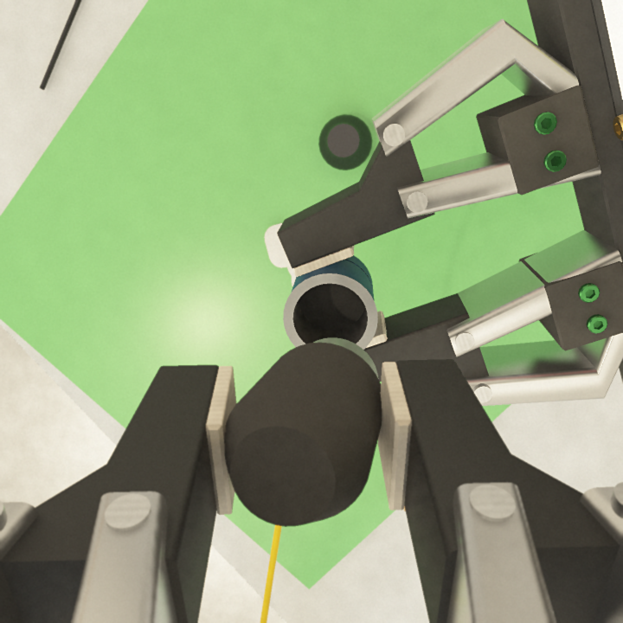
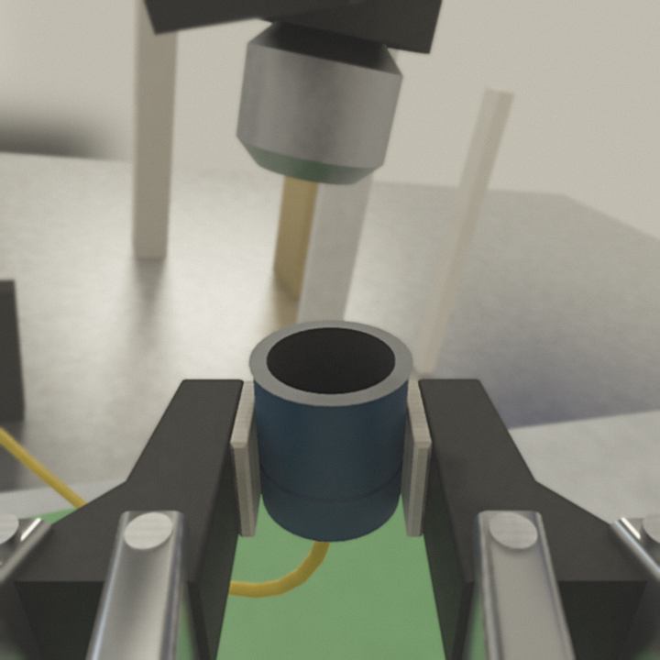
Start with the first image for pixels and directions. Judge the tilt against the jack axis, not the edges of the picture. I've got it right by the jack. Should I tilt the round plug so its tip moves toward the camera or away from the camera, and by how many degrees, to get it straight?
Tip toward the camera, 8°

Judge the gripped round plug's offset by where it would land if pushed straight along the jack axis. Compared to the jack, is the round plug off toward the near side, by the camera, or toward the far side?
Toward the far side, 1.8 mm.

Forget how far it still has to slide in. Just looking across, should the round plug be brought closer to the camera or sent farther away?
closer

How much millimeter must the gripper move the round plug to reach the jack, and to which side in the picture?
2.4 mm to the left

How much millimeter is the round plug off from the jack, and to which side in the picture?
2.4 mm to the right

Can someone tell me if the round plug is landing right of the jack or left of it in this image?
It's landing right of it.

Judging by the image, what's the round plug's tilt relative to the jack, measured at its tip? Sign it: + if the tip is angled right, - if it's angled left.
9°

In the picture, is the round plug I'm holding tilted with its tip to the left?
No
